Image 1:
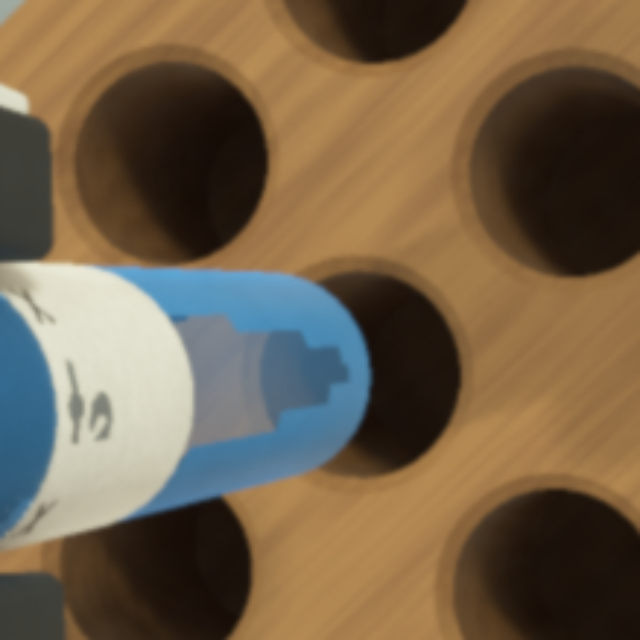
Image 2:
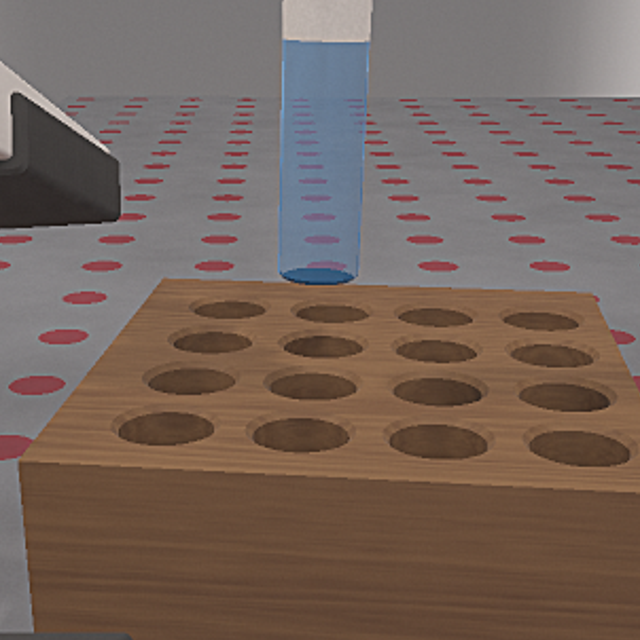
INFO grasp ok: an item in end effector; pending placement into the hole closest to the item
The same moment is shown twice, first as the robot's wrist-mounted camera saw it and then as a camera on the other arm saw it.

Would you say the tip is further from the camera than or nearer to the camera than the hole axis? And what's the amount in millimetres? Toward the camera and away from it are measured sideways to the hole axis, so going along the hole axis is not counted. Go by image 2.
Nearer, 0.6 mm
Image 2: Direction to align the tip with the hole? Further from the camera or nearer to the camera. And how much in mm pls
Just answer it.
Further, 0.6 mm
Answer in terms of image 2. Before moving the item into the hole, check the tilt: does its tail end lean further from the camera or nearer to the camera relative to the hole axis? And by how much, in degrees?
Further, 1.3°
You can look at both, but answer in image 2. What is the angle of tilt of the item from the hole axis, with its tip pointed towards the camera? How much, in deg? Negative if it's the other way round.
1.3
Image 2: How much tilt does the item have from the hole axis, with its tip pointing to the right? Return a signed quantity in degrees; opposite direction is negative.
-1.2
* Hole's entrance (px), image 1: (356, 374)
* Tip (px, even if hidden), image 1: (272, 375)
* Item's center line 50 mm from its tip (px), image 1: (56, 399)
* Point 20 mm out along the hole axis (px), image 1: (297, 374)
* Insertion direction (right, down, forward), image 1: [0.23, -0.01, 0.97]
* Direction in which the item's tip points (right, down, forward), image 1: [0.23, -0.04, 0.97]
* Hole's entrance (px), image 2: (313, 382)
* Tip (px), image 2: (317, 276)
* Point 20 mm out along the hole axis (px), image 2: (314, 295)
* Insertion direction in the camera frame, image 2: [0.00, 0.92, 0.38]
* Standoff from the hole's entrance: 24.4 mm
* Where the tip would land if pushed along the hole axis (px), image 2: (316, 383)
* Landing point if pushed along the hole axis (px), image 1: (346, 376)
